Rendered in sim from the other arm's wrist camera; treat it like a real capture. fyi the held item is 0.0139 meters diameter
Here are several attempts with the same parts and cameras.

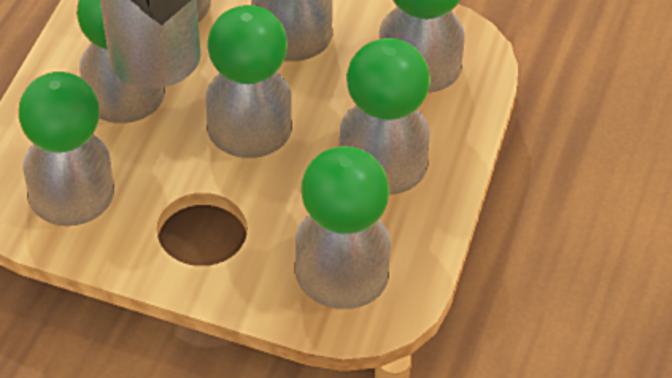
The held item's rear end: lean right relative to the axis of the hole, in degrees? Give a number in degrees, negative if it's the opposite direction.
-1
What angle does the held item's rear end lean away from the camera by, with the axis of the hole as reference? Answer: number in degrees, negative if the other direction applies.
2
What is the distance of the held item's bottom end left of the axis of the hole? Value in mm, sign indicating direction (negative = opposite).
5
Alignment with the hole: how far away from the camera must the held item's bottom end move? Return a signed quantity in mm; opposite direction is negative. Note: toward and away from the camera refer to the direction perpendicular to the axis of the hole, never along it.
-13
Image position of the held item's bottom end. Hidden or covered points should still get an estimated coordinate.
(155, 57)

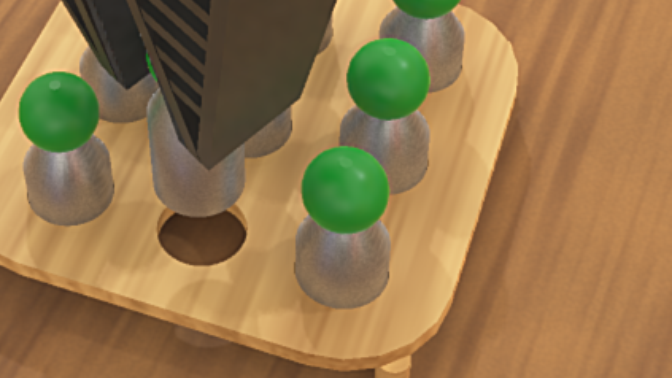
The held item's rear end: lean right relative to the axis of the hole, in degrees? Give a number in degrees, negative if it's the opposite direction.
0
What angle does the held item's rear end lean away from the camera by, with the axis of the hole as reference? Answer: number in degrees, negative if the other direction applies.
0
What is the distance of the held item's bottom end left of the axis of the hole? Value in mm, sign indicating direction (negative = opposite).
0
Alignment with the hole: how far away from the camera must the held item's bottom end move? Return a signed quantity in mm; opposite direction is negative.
0
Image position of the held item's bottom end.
(199, 181)

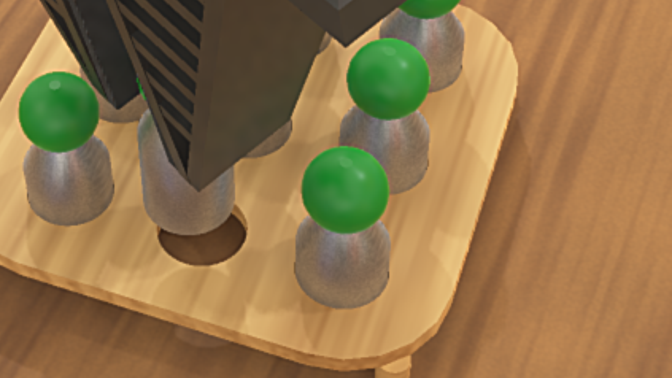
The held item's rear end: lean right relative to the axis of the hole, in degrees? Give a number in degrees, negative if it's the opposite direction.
0
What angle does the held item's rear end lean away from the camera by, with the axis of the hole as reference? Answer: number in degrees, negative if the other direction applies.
-1
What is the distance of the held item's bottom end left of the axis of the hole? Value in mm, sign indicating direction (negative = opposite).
2
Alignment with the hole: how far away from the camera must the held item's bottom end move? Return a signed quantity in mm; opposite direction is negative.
1
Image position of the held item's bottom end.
(189, 199)

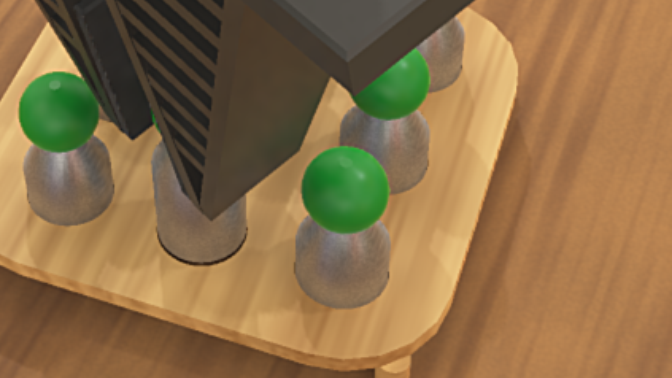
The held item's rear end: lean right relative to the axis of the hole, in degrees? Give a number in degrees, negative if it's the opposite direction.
0
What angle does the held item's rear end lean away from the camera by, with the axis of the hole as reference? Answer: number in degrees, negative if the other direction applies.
0
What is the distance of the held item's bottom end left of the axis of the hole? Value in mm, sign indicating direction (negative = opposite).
0
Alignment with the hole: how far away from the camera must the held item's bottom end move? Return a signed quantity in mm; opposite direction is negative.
0
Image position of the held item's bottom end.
(202, 227)

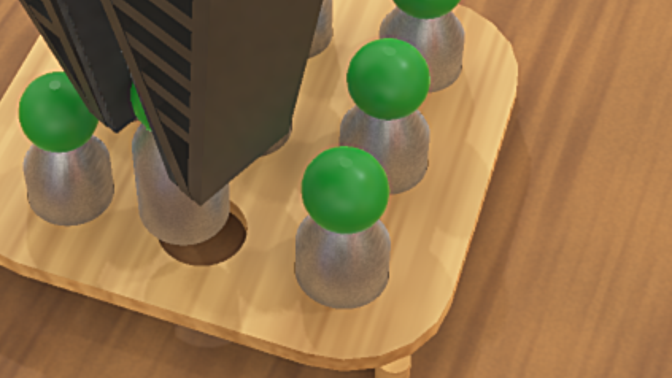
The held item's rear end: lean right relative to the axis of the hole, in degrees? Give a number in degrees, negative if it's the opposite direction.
0
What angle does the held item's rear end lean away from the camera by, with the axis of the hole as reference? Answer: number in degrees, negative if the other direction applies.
-4
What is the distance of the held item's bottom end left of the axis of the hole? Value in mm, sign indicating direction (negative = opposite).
3
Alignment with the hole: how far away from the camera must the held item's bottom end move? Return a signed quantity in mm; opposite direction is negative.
1
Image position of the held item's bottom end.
(184, 207)

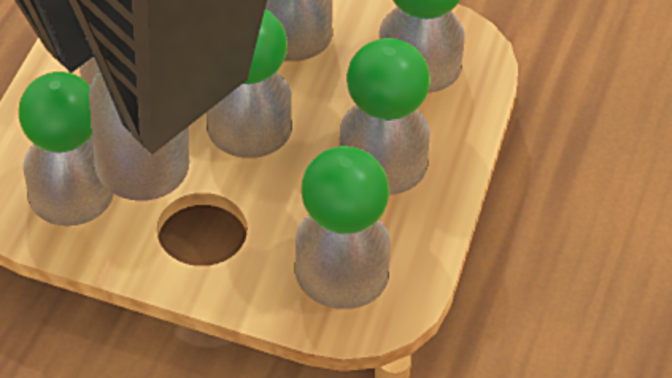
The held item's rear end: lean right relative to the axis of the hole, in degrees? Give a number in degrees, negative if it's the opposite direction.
2
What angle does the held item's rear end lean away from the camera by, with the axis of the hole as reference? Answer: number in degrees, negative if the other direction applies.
-1
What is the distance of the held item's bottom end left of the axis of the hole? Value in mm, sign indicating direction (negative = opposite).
8
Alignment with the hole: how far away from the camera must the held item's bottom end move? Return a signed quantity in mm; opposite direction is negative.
2
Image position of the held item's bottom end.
(142, 164)

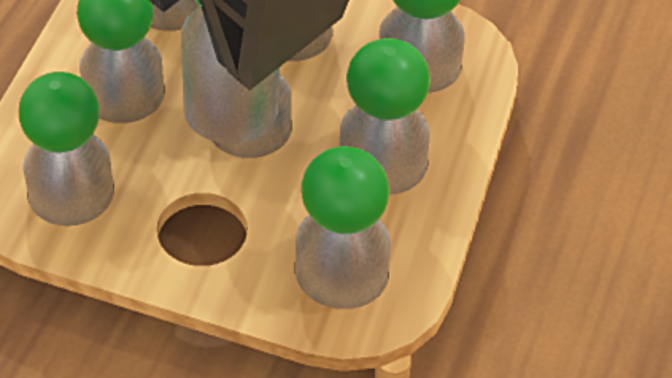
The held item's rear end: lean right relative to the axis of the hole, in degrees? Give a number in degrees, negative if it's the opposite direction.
2
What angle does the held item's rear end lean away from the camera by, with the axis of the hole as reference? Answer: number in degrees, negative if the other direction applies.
0
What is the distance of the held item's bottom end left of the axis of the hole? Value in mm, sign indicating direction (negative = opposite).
-5
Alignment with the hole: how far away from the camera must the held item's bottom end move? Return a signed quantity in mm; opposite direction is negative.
-4
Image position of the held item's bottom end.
(230, 110)

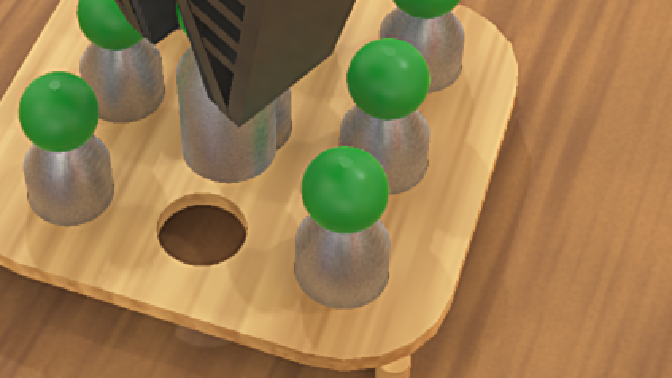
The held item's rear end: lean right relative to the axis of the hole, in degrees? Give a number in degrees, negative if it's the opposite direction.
0
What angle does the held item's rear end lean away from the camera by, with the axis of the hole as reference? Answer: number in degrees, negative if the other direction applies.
3
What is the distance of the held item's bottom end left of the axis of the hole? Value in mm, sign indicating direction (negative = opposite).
-5
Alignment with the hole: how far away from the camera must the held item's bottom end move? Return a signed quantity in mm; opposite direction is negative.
0
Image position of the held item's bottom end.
(229, 149)
